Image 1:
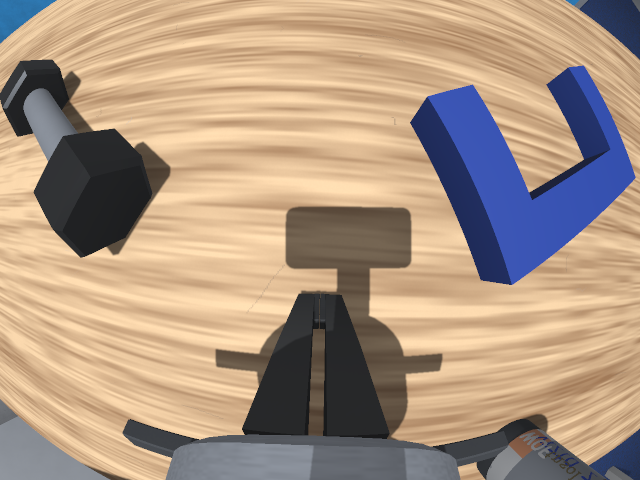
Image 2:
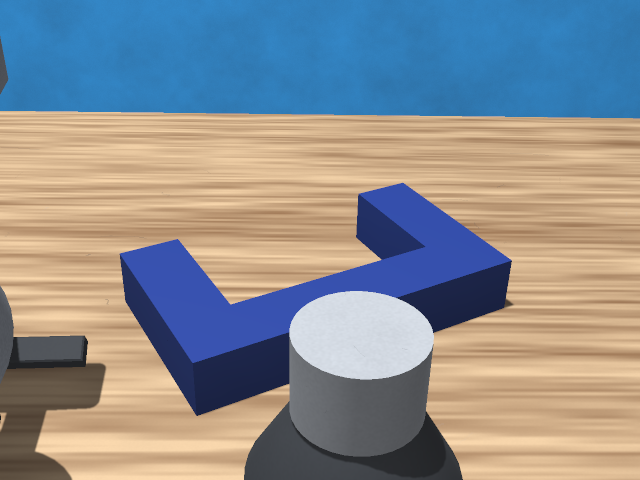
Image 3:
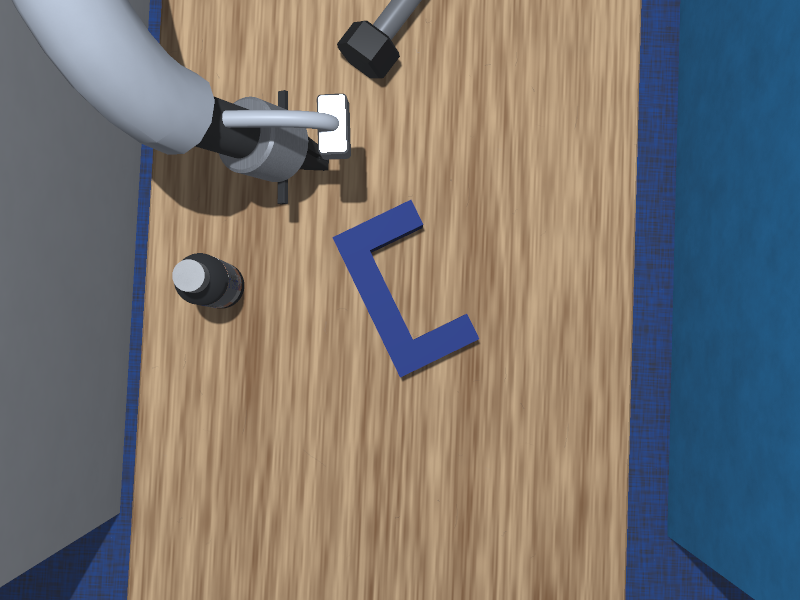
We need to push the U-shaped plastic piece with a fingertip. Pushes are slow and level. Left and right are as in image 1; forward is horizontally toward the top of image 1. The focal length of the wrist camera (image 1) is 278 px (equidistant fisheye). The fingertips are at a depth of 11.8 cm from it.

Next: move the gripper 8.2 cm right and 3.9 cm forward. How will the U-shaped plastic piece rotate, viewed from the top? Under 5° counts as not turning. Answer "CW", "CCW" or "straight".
straight
